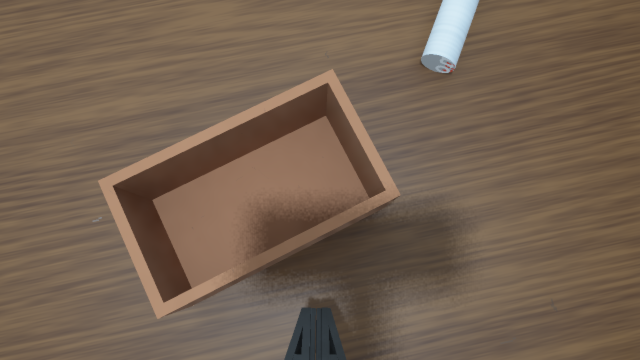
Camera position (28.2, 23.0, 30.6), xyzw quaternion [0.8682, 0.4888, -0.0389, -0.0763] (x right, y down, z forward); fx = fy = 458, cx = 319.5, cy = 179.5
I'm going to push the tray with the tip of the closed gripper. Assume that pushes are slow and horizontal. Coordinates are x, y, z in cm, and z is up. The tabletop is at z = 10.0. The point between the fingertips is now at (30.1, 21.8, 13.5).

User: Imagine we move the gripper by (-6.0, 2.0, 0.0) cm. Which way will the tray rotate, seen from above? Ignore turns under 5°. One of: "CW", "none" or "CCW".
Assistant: CCW

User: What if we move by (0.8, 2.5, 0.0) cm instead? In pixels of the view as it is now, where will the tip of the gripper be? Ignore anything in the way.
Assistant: (385, 304)
